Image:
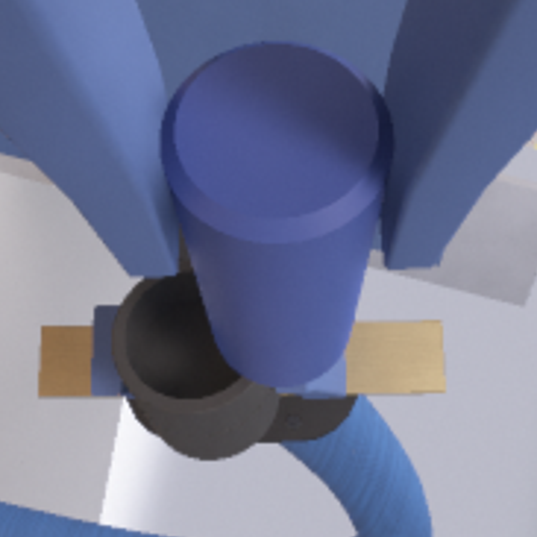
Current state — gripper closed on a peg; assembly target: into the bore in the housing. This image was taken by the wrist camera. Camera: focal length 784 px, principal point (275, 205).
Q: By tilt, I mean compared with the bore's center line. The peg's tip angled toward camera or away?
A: away
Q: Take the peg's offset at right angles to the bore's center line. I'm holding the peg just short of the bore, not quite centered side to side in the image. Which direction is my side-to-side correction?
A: Leftward.
